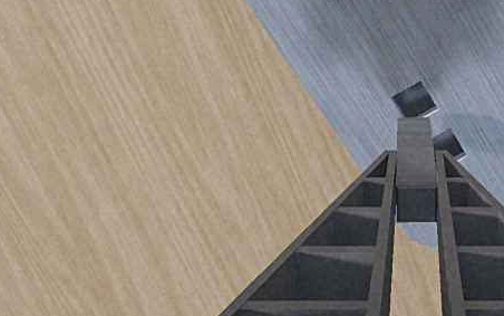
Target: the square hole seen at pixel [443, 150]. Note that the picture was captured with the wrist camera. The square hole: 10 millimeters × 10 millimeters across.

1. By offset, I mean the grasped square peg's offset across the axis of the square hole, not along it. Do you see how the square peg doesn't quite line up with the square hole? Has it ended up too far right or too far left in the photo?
It's ended up too far left.
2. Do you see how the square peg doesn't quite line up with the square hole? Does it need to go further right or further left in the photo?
It needs to go further right.
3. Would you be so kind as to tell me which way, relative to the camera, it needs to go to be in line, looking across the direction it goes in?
Away from the camera
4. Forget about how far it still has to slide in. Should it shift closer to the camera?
No
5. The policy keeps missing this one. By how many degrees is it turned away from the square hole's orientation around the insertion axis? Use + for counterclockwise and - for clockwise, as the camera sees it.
-30°
